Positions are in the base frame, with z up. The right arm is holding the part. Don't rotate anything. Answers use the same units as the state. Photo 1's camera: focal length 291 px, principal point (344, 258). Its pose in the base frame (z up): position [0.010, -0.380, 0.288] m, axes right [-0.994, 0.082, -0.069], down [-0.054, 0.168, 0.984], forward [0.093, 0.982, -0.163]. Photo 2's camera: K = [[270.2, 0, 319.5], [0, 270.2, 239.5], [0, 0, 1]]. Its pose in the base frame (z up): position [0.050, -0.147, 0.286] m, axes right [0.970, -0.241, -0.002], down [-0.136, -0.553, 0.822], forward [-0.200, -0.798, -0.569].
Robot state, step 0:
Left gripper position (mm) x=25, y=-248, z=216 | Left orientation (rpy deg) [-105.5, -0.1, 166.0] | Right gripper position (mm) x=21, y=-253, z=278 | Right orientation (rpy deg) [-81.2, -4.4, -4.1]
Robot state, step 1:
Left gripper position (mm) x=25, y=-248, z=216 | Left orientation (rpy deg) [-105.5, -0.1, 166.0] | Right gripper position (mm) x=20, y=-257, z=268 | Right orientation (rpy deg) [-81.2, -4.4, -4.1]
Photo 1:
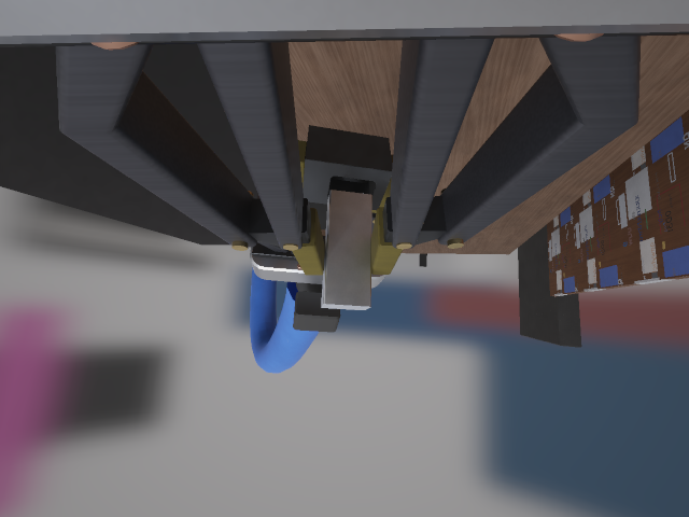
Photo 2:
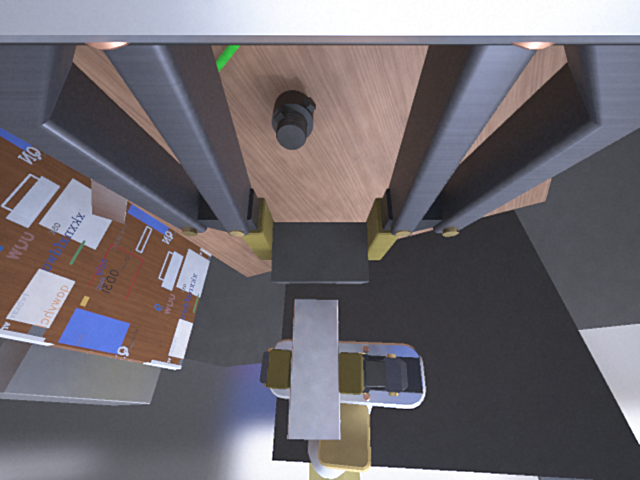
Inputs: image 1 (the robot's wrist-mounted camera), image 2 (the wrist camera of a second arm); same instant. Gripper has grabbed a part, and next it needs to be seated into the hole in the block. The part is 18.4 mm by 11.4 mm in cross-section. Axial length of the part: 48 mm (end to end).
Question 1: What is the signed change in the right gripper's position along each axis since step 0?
x=-1, y=-4, z=-10
